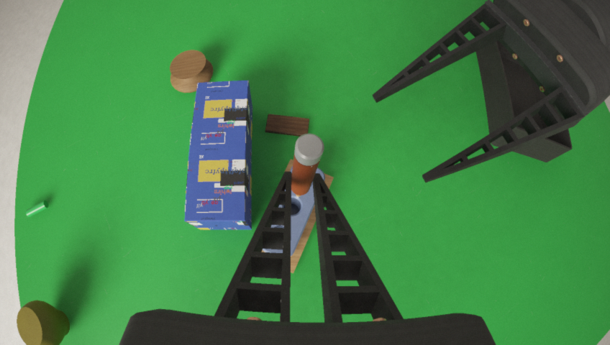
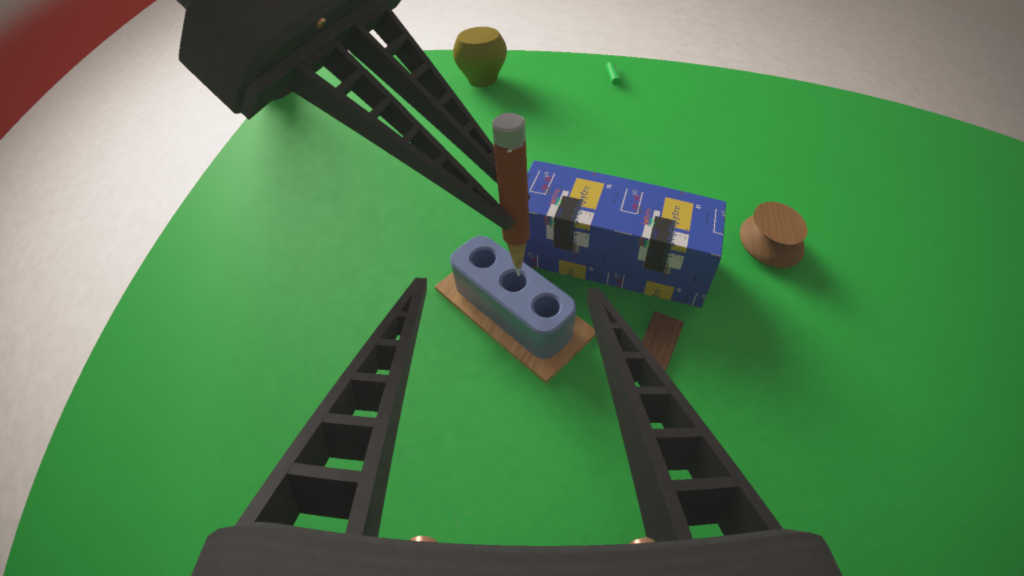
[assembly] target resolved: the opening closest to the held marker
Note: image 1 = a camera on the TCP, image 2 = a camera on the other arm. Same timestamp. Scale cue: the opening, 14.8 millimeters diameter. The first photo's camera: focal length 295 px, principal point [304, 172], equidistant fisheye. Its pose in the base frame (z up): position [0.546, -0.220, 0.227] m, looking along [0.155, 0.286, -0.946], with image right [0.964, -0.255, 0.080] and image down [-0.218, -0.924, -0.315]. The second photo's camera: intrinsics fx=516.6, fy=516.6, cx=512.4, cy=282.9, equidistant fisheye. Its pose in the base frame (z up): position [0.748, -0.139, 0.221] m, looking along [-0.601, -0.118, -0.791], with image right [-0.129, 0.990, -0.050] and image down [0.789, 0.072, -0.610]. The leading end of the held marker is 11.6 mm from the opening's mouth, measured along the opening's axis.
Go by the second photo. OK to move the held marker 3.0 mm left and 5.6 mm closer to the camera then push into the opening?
Not yet. That move goes the wrong way. Move the held marker 3.0 mm left and 5.6 mm farther from the camera. Then guide it straight in.
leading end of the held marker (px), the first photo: [297, 196]
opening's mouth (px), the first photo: [292, 205]
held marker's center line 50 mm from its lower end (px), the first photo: [302, 178]
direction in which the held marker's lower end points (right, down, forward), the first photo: [-0.08, 0.31, 0.95]
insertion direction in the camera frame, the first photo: [-0.08, 0.31, 0.95]
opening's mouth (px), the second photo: [513, 280]
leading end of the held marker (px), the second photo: [518, 274]
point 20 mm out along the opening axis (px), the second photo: [512, 257]
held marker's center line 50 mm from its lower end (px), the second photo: [514, 209]
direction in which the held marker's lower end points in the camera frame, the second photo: [0.05, 0.61, 0.79]
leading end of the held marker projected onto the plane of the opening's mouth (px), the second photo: [519, 287]
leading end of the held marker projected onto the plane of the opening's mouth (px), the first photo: [296, 199]

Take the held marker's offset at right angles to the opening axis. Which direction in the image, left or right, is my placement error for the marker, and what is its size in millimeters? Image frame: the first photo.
Right, 3.8 mm

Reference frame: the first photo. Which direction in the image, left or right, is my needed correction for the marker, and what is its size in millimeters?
Left, 3.8 mm
